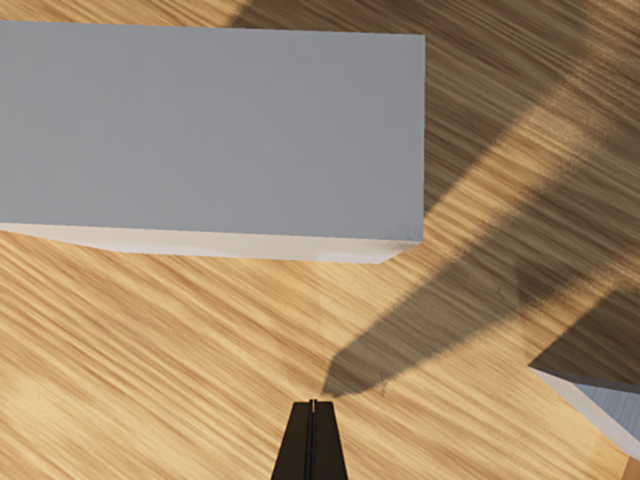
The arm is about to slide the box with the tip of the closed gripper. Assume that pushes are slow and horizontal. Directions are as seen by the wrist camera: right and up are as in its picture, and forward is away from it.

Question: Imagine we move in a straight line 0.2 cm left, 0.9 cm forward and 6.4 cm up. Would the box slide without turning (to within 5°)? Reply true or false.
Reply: false

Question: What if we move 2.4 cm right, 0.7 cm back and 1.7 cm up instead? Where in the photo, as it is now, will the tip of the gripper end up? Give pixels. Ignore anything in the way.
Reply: (404, 360)
